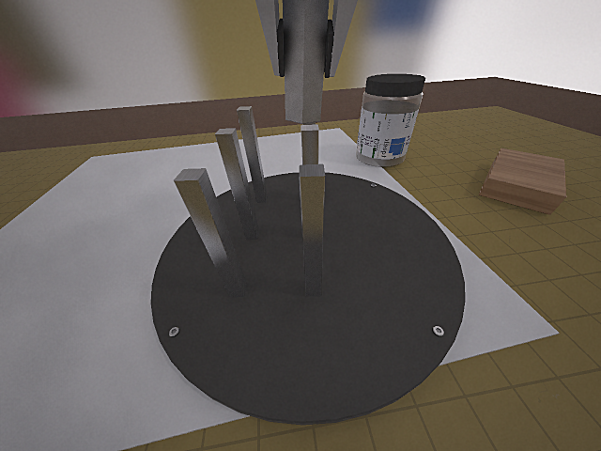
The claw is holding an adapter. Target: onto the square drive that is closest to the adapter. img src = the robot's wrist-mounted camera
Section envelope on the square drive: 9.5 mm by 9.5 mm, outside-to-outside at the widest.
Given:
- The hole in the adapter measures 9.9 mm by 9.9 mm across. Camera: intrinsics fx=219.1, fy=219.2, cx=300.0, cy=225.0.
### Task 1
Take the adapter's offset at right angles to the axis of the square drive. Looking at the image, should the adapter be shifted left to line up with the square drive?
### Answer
No
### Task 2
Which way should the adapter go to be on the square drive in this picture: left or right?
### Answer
right
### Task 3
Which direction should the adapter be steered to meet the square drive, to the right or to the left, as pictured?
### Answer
It should be steered to the right.
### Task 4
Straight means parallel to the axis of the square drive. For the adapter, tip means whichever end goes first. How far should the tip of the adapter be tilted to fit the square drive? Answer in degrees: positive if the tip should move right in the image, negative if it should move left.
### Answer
+4°
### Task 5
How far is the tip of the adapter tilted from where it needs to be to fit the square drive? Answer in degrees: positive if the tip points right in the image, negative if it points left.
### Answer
-4°
